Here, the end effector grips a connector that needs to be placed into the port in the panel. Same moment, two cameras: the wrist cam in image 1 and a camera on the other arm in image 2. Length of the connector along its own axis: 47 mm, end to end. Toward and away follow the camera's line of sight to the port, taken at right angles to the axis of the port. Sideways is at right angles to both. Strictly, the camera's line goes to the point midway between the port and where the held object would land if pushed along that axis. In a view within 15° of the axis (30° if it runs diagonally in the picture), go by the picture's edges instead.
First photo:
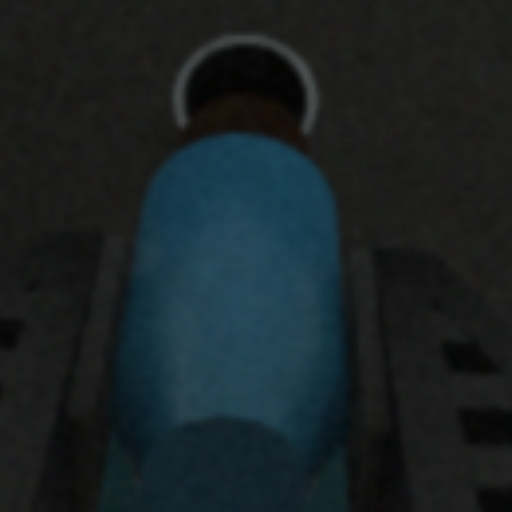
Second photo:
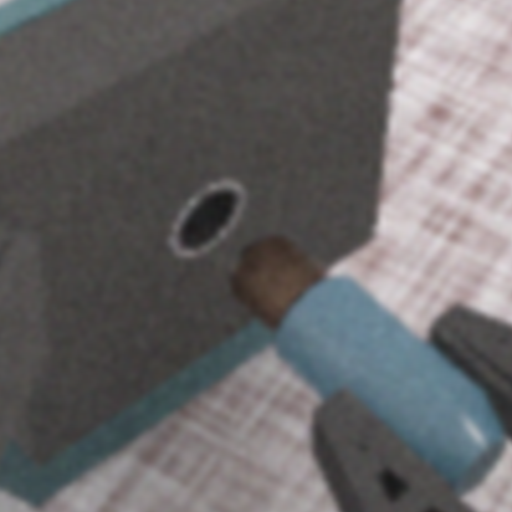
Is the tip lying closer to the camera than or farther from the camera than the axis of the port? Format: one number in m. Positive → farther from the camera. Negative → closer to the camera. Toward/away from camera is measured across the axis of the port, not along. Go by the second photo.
0.0000
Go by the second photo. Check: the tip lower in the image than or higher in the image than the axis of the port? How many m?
0.0000 m
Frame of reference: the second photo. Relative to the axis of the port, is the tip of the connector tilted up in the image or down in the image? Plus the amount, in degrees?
0°
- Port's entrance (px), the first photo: (245,101)
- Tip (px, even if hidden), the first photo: (243,147)
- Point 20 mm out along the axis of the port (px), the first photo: (240,196)
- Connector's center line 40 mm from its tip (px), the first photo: (229,413)
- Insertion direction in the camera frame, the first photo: [0.05, -0.46, 0.88]
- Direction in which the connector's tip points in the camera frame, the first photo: [0.05, -0.46, 0.88]
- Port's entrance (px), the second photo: (208,218)
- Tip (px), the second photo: (253,259)
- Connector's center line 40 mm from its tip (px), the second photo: (443,434)
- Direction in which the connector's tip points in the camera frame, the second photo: [-0.69, -0.58, 0.44]
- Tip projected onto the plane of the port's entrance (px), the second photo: (208,218)
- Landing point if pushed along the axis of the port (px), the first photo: (245,101)
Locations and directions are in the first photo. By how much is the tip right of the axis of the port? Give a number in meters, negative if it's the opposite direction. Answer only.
0.0000
